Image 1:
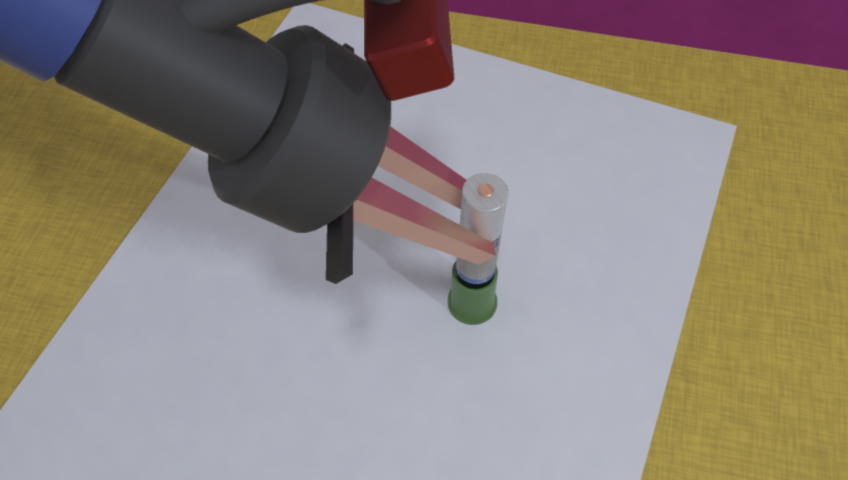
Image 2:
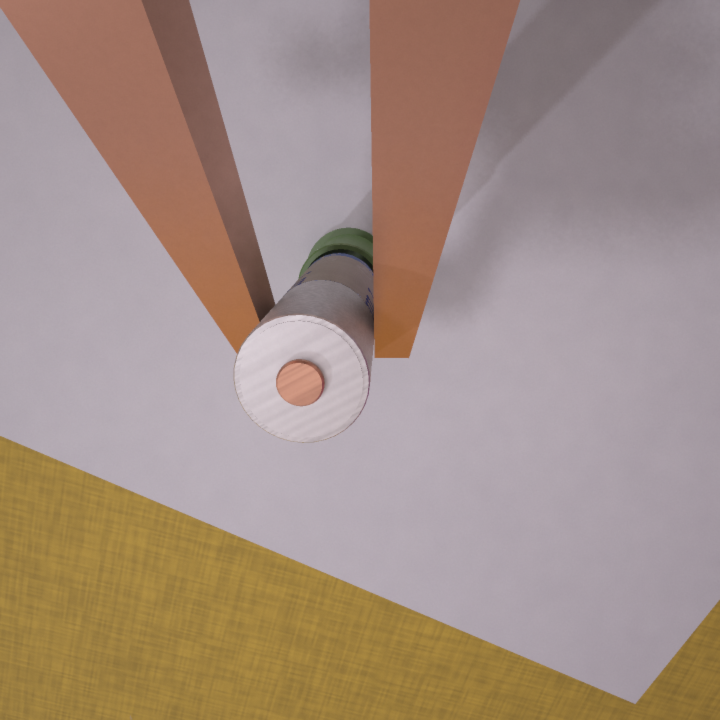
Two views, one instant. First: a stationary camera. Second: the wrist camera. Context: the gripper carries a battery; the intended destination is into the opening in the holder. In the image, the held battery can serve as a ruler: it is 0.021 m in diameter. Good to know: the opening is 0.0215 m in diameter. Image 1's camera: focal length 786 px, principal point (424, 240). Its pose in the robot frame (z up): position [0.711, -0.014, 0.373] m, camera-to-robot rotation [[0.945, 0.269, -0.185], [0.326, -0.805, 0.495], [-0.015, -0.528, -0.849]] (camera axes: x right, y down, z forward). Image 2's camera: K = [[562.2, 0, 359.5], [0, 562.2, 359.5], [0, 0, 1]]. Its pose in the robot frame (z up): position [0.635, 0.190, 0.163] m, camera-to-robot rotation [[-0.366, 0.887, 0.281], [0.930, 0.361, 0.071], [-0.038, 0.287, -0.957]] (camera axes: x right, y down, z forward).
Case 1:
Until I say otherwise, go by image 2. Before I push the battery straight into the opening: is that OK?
Yes. It's lined up and straight, so slide it straight in.
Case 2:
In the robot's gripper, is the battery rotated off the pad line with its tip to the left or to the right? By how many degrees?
Right, 1°
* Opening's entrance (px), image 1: (474, 271)
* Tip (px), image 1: (475, 266)
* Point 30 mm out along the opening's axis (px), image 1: (477, 242)
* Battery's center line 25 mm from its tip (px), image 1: (478, 242)
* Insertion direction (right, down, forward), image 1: [0.02, 0.53, 0.85]
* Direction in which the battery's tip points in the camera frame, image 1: [-0.01, 0.52, 0.85]
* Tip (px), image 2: (339, 292)
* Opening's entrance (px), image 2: (341, 288)
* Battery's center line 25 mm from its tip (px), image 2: (330, 313)
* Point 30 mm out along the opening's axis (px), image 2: (332, 309)
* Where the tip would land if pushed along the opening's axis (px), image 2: (341, 288)
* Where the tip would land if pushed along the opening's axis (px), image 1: (475, 271)
